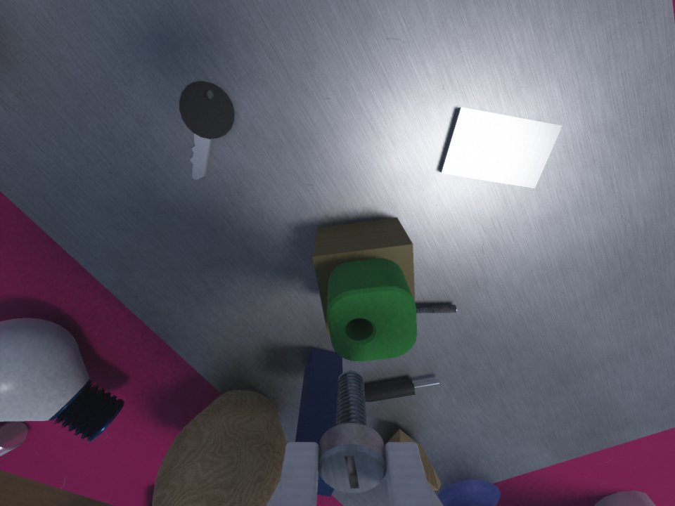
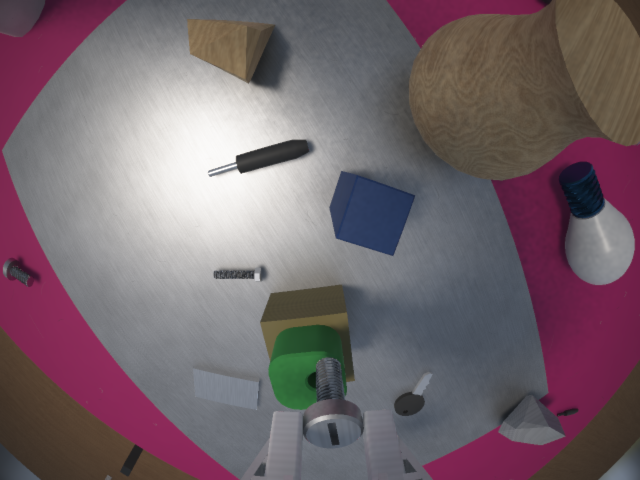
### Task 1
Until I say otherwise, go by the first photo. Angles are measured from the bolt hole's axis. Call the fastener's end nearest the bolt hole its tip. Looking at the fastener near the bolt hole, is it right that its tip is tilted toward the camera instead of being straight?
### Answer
No

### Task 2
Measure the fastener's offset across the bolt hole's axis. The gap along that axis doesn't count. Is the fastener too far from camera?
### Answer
Yes

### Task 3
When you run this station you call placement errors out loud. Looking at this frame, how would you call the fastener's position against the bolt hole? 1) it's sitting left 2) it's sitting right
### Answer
1

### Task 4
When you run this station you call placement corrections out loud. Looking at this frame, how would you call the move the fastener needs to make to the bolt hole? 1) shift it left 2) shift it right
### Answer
2

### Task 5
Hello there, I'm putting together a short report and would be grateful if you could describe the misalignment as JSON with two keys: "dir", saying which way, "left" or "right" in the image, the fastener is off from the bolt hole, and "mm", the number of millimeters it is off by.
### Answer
{"dir": "left", "mm": 4.6}
